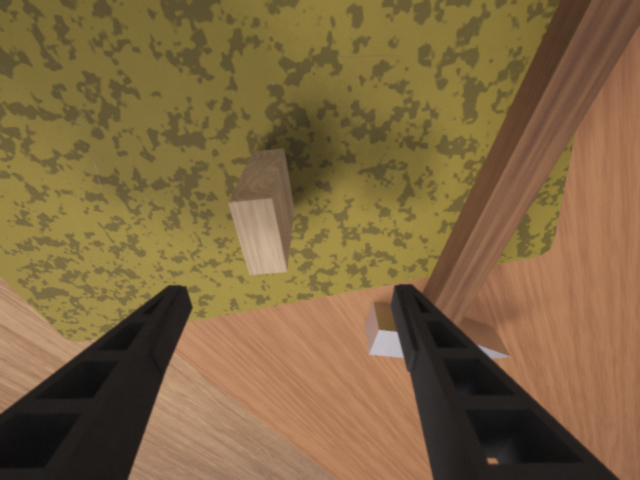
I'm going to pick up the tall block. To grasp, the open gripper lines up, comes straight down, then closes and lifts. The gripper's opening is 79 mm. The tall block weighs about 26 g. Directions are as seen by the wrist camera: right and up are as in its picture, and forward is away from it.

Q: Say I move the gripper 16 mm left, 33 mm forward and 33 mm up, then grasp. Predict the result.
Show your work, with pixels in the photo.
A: Open fingertips: [185, 218] and [345, 217]
Their height above the table: 42 mm
Way in: clear.
The fingers overlap it by 20 mm from their tips.
Width at the pads: 18 mm
Once gripped, the pads press on it head-on.
Weight: about 26 g
Center of mass: [268, 206], 1 mm horizontally from the middle of where it's gripped
The pads can hold that.
Answer: It's held firmly, and lifts cleanly.

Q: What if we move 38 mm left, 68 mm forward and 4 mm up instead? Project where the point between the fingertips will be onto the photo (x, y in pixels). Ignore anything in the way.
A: [238, 269]

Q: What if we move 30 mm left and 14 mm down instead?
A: [216, 332]

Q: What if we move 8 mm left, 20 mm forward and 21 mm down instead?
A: [278, 334]

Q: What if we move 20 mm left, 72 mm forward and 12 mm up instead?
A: [269, 256]

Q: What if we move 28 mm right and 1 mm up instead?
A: [363, 292]

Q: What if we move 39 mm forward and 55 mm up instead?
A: [298, 174]

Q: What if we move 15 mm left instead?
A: [253, 295]
